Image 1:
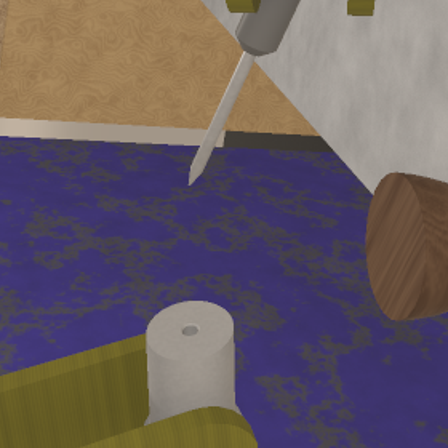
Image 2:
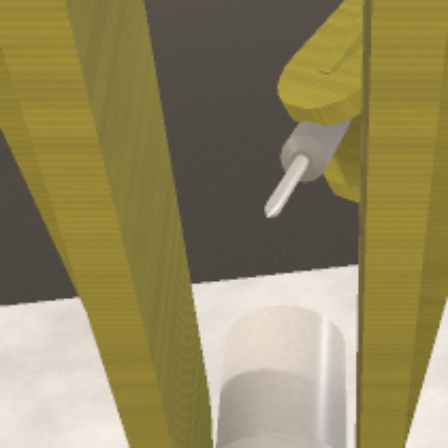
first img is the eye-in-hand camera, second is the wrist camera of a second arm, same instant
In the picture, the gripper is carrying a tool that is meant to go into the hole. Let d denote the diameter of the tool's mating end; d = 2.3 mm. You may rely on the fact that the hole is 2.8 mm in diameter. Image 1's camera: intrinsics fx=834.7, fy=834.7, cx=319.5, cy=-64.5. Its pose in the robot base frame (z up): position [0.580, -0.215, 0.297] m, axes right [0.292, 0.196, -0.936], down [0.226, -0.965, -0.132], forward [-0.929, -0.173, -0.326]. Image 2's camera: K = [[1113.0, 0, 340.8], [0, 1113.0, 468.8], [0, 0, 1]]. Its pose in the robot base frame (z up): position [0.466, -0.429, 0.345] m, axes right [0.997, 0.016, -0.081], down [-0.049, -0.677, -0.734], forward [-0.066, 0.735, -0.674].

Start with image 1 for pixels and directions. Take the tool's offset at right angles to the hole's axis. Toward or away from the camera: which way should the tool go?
Toward the camera

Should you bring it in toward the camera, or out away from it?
In toward the camera

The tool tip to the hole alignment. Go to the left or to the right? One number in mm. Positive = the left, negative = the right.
1
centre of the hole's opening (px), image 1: [190, 329]
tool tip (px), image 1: [189, 185]
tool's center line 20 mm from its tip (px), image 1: [233, 88]
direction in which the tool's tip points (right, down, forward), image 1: [-0.41, 0.89, 0.21]
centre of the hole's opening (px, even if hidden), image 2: [285, 348]
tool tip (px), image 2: [267, 216]
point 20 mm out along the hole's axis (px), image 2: [289, 241]
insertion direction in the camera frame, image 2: [0.00, 0.81, -0.59]
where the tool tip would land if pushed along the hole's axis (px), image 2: [259, 355]
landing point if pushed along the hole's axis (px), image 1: [193, 315]

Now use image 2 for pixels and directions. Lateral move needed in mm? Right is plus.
3 mm

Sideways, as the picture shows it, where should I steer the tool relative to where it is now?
Further right
